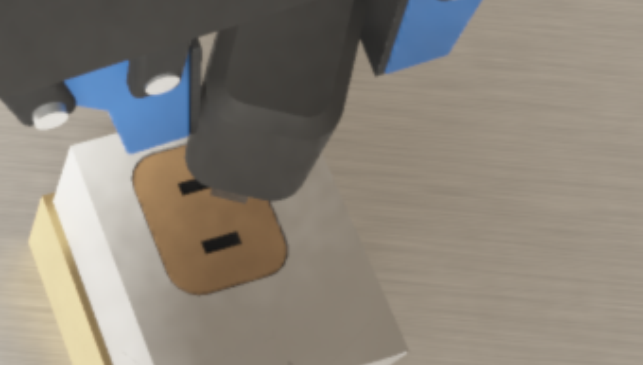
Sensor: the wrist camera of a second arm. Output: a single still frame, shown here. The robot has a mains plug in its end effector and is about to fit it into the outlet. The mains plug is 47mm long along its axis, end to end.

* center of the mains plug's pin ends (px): [236, 163]
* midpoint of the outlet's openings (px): [209, 213]
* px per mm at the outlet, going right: 5.1
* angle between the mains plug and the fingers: 7.0 deg
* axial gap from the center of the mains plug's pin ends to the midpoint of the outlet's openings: 23.9 mm
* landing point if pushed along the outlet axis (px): [204, 215]
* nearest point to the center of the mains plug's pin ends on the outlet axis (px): [242, 161]
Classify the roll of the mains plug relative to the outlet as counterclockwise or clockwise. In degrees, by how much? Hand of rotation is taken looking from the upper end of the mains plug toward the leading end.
clockwise, 33.7 deg
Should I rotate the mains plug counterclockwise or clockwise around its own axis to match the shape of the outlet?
counterclockwise
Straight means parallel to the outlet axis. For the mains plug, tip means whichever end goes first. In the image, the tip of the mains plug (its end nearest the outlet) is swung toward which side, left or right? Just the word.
right
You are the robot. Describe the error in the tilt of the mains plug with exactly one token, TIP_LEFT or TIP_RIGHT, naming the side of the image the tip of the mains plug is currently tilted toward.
TIP_RIGHT
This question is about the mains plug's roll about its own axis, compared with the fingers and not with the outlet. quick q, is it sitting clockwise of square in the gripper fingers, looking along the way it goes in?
yes
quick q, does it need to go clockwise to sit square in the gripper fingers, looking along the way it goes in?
no
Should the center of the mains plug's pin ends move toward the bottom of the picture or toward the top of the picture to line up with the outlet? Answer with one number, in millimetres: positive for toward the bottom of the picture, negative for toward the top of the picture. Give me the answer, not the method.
-0.4
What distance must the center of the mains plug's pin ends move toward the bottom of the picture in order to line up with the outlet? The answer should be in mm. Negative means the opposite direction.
-0.4
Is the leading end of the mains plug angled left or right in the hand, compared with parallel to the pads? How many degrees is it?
left, 6.7 deg
